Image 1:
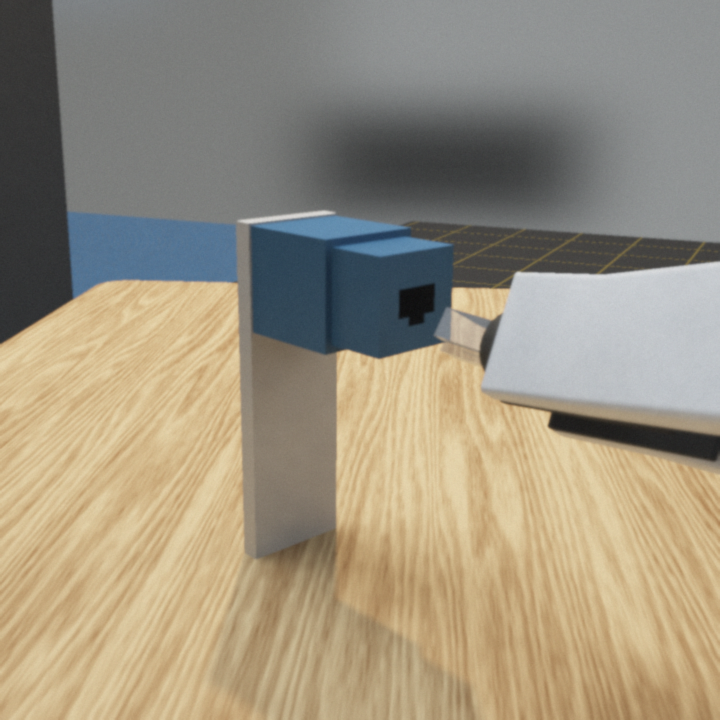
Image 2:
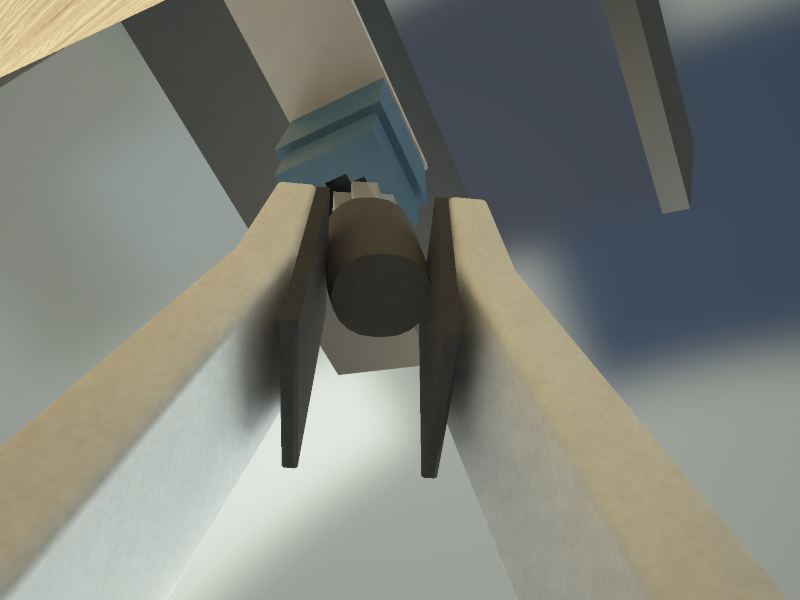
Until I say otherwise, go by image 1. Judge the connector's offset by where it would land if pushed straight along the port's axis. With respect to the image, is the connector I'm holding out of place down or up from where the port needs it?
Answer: down
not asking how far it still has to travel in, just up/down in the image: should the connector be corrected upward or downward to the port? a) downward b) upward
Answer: b
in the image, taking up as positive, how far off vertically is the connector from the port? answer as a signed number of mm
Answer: -4.4 mm
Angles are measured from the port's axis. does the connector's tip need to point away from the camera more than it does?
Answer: no
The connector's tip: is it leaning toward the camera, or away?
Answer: away
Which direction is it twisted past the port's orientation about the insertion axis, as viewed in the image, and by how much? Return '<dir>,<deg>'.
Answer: clockwise,30
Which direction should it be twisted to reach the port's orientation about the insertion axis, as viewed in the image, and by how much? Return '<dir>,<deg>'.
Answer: counterclockwise,30
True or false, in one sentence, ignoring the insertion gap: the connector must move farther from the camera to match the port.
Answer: True, it must move farther from the camera.
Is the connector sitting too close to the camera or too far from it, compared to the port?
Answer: Too close
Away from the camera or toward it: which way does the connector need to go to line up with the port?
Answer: away
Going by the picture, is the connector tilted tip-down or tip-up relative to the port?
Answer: tip-up
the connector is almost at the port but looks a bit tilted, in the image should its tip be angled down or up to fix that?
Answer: its tip should be angled down.
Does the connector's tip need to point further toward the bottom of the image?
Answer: Yes
